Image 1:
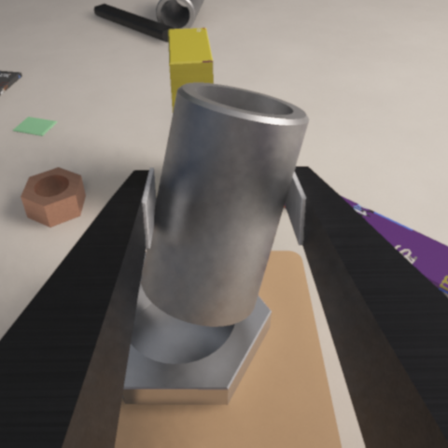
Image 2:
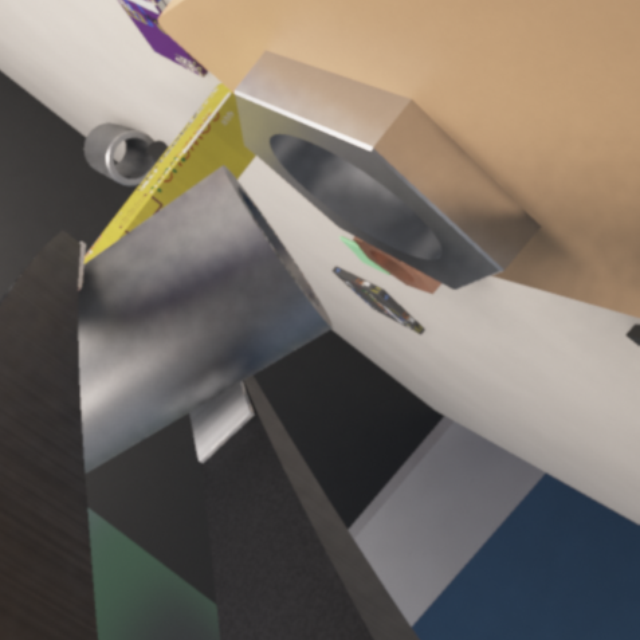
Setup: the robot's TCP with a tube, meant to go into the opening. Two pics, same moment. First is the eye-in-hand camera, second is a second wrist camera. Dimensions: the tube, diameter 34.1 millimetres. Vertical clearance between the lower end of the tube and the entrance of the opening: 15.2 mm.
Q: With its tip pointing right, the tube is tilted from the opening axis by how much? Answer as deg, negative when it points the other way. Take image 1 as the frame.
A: -14
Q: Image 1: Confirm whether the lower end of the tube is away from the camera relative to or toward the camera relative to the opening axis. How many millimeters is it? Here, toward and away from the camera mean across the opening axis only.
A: Toward, 3.6 mm
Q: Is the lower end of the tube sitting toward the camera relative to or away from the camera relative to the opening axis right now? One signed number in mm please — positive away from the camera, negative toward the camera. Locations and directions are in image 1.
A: -3.6
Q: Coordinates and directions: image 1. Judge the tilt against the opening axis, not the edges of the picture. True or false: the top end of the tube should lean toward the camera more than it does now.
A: True
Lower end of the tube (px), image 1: (198, 287)
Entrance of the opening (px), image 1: (179, 310)
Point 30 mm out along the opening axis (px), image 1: (173, 244)
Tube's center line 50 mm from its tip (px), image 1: (237, 125)
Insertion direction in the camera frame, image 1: [0.03, 0.80, 0.60]
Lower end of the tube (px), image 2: (278, 245)
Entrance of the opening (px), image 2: (351, 197)
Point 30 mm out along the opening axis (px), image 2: (246, 327)
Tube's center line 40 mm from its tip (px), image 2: (99, 361)
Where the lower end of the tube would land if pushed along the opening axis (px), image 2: (333, 175)
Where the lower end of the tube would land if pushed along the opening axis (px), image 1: (200, 318)
